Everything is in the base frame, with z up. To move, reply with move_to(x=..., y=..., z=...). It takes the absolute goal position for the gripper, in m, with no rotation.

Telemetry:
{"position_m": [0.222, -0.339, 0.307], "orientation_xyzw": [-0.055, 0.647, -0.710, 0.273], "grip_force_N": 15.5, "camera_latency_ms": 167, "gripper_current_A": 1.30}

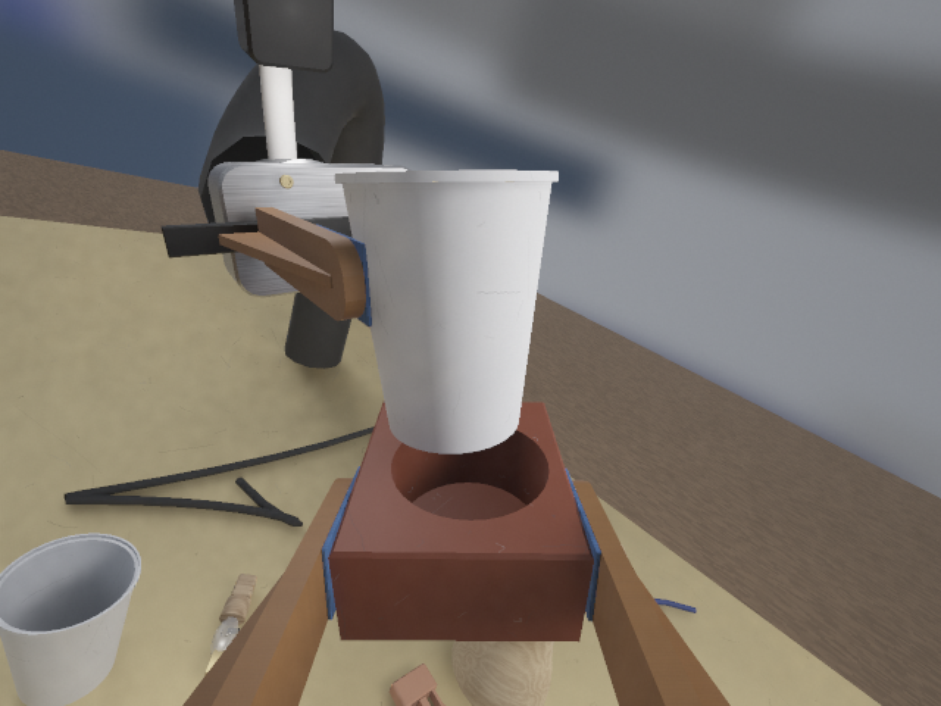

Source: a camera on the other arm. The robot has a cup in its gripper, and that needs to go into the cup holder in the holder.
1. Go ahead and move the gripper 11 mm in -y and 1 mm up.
move_to(x=0.222, y=-0.350, z=0.308)
